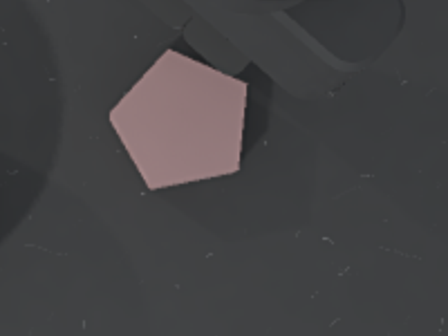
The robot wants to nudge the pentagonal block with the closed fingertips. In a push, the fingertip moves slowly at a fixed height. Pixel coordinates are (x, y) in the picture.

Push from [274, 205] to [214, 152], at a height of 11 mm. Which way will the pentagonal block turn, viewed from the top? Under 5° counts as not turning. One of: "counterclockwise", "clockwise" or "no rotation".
no rotation
